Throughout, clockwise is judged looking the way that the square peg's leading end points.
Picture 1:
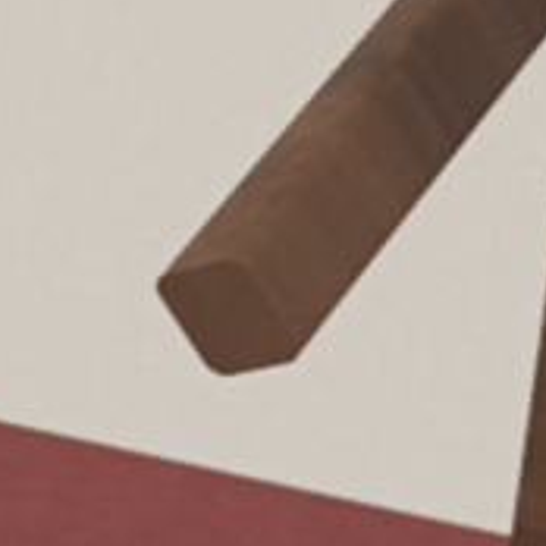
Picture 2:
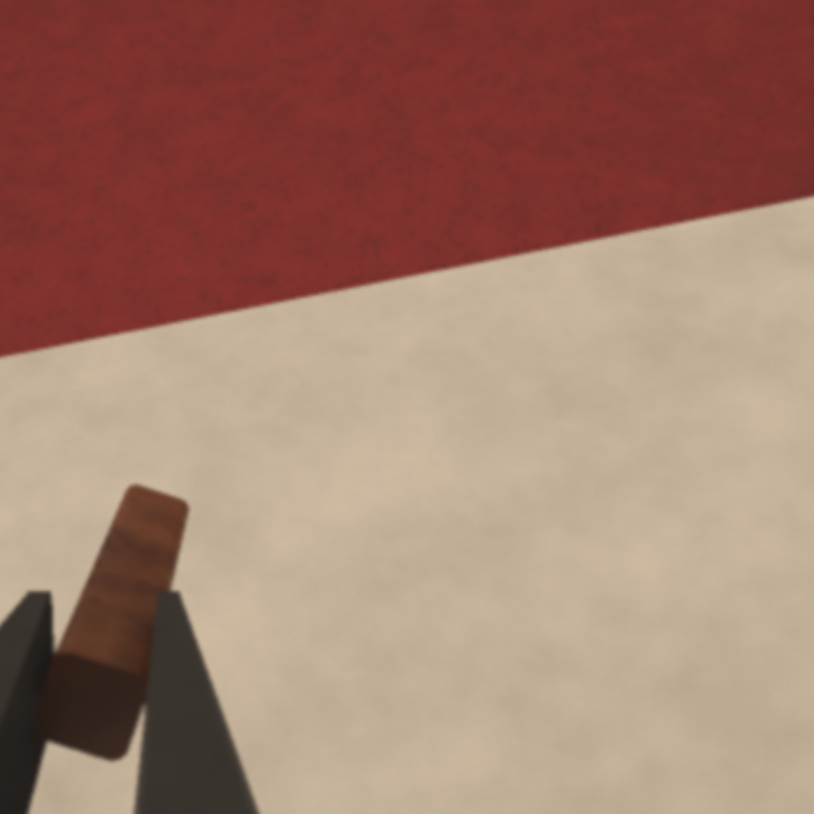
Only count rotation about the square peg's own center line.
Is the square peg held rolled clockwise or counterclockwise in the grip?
Clockwise
